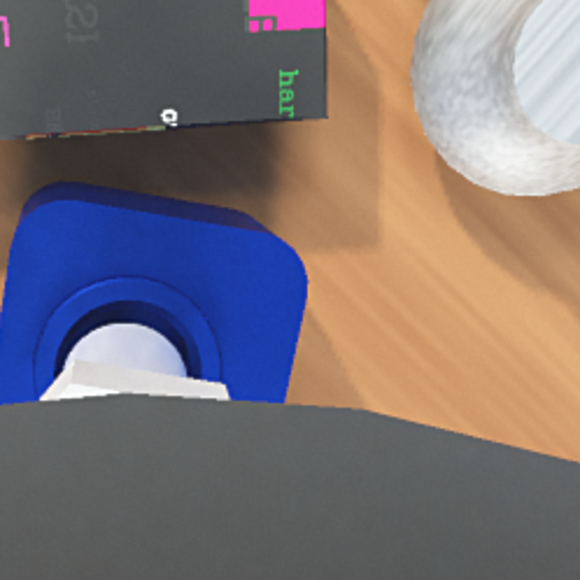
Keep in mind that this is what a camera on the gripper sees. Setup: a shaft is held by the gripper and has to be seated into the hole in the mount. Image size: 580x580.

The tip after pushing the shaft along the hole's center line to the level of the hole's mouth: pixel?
(123, 379)

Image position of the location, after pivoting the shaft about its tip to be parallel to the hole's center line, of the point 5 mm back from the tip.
(126, 390)

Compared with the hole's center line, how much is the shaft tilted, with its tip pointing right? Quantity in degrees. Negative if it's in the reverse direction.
+2

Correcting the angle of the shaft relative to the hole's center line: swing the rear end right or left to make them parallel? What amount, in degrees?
right, 2 degrees

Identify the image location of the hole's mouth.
(128, 373)

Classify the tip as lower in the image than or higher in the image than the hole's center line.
lower

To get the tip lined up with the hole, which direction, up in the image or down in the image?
up

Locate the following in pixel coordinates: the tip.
(124, 382)

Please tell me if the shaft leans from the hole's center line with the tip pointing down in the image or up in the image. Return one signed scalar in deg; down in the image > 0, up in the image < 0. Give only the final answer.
0

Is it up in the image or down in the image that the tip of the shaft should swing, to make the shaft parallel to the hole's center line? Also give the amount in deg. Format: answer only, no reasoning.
0 degrees

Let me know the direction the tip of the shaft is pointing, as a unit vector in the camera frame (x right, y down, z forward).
[0.00, -0.28, 0.96]

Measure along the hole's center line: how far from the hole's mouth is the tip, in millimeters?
Can't tell exactly when looking along the axis: probably 0 to 6 mm. A look from the side would help.
